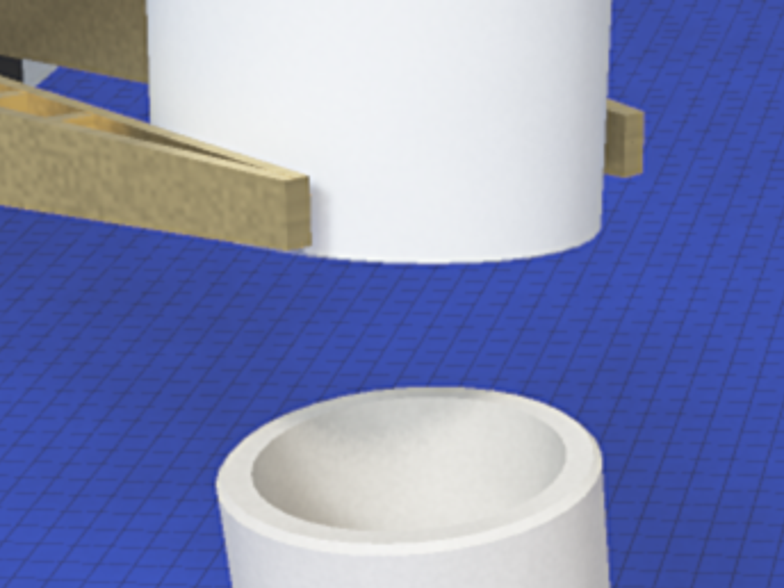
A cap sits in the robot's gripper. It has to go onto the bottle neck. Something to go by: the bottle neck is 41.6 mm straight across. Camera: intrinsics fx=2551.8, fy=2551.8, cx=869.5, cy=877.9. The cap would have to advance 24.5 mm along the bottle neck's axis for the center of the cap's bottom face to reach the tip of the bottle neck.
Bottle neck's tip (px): [410, 461]
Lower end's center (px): [380, 211]
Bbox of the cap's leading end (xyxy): [154, 165, 599, 264]
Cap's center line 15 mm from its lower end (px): [381, 66]
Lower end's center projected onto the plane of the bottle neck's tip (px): [403, 424]
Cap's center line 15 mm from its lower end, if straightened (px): [364, 70]

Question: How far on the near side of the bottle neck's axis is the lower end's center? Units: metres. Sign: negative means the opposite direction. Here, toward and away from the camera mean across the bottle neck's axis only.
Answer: -0.010

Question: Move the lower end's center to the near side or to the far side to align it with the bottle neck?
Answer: Near side

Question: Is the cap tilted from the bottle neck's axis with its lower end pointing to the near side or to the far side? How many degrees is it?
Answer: 7° to the near side

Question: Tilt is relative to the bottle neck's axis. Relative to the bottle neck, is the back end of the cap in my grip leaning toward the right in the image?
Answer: Yes

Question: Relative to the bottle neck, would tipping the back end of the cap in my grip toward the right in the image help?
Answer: No
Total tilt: 10°
